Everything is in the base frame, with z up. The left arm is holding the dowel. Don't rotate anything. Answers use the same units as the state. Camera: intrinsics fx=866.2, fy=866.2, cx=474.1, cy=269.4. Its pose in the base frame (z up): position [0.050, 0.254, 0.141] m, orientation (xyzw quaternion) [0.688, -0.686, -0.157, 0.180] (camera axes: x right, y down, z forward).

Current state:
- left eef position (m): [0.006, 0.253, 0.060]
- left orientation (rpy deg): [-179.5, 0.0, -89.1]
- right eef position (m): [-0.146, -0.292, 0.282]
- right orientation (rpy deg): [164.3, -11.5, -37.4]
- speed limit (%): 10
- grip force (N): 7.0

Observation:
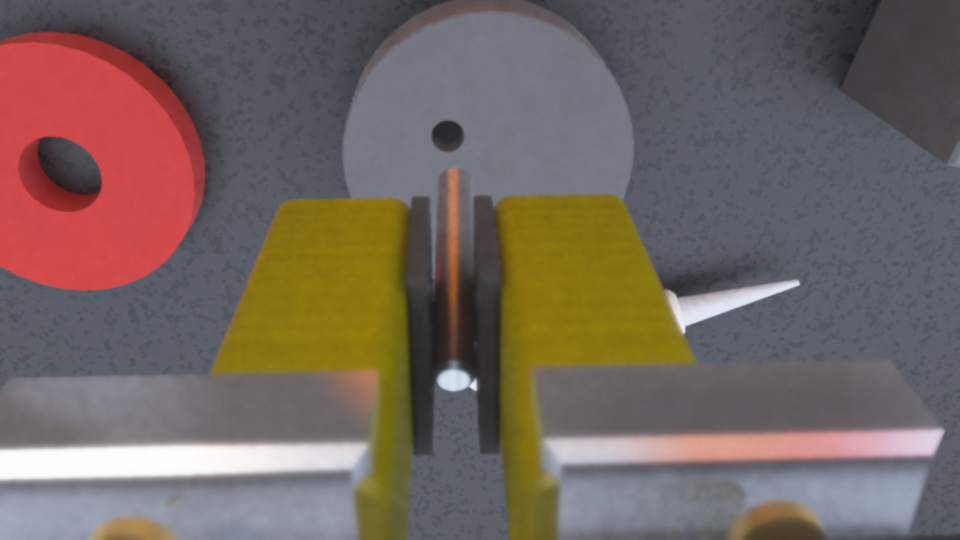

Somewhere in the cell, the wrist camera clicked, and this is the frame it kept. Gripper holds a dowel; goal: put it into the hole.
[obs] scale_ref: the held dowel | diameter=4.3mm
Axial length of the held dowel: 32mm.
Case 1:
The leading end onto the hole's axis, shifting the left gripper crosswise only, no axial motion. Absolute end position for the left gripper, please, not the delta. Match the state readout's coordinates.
[0.001, 0.254, 0.060]

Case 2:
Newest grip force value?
7.0 N
